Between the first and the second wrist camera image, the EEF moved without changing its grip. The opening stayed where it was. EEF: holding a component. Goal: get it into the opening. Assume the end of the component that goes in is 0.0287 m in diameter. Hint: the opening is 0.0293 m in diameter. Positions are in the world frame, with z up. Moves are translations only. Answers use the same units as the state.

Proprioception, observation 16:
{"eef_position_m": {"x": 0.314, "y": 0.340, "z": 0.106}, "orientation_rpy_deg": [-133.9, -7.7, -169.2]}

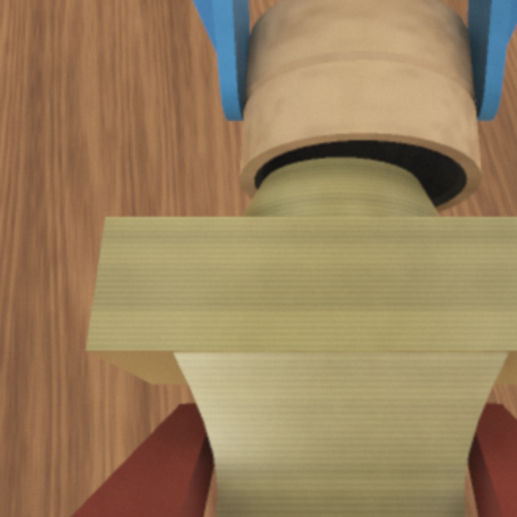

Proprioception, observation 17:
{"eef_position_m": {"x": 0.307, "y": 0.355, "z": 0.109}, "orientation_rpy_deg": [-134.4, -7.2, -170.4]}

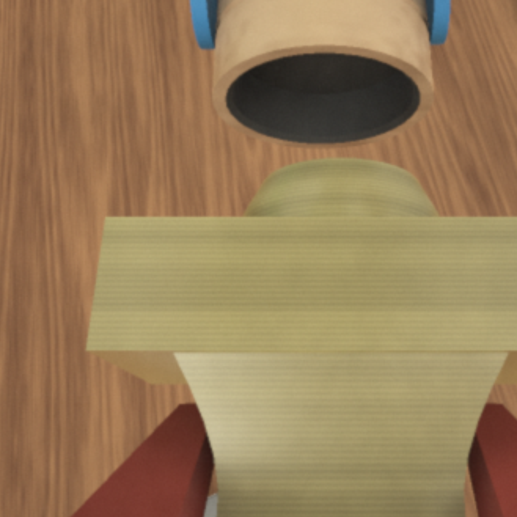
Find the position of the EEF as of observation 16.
{"x": 0.314, "y": 0.340, "z": 0.106}
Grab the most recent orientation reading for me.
[-134.4, -7.2, -170.4]
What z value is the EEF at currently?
0.109
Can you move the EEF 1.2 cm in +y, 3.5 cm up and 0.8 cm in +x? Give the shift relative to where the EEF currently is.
{"x": 0.008, "y": 0.012, "z": 0.035}
